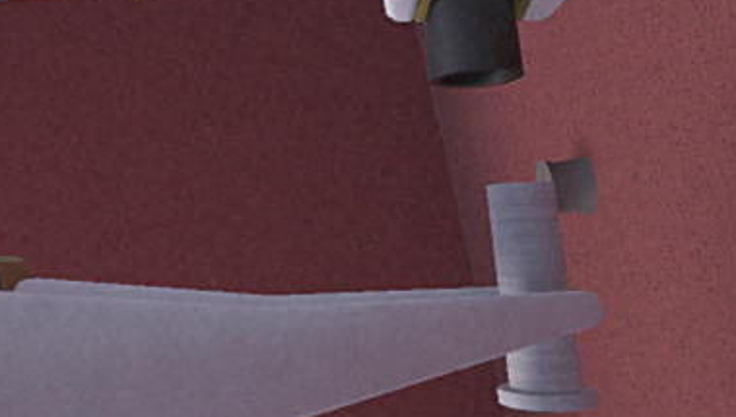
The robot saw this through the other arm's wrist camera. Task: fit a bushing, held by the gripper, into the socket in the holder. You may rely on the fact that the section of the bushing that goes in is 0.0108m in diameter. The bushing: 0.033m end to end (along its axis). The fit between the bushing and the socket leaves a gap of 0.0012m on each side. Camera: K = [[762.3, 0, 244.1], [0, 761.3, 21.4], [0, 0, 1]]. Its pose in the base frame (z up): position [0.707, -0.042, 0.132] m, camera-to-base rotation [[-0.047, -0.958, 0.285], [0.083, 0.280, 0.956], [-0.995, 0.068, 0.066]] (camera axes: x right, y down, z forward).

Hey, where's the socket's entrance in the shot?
x=476, y=78

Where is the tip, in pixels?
x=519, y=184

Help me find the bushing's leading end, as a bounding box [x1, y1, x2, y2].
[486, 181, 554, 187]

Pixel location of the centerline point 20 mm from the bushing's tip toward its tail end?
x=536, y=311

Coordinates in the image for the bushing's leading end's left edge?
x=486, y=186

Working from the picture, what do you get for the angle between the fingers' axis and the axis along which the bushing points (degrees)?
83

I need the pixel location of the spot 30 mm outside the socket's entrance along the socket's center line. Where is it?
x=495, y=240

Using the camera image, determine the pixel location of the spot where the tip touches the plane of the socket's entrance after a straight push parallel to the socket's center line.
x=503, y=61

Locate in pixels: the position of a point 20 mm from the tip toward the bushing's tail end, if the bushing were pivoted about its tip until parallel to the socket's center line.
x=536, y=311

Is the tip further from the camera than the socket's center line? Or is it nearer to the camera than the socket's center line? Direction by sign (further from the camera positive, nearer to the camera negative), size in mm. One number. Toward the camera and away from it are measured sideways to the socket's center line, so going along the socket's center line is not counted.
-13

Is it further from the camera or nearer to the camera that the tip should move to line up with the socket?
further

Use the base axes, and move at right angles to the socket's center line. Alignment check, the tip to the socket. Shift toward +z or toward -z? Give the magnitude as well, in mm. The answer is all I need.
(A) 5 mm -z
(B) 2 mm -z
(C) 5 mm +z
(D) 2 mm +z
D

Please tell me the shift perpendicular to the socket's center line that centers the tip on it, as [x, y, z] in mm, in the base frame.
[-0.1, 13.7, 2.0]

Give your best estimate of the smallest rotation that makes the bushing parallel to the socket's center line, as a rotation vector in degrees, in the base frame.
[0, 0, 0]

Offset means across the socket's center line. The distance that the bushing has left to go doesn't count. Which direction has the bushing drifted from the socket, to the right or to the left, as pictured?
It has drifted to the right.

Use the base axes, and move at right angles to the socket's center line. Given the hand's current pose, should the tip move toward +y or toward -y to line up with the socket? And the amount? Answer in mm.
14 mm +y
